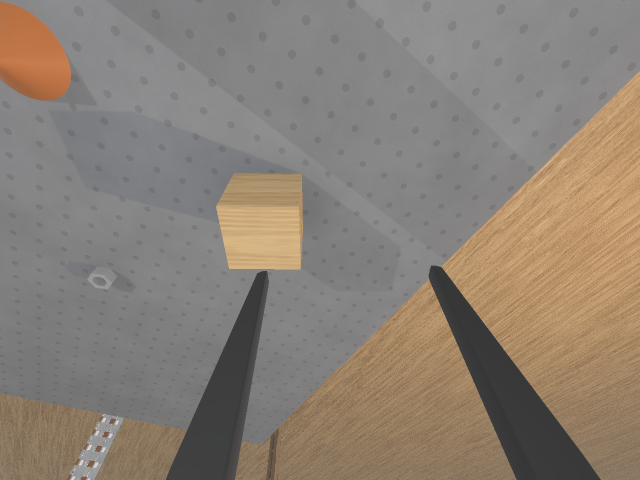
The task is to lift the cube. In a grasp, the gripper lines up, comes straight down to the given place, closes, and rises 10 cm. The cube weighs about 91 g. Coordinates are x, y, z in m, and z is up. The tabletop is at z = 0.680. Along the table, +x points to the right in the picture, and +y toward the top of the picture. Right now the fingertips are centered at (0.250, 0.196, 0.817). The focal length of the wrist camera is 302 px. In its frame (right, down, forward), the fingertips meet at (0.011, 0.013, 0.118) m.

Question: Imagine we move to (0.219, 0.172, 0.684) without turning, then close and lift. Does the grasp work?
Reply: No.
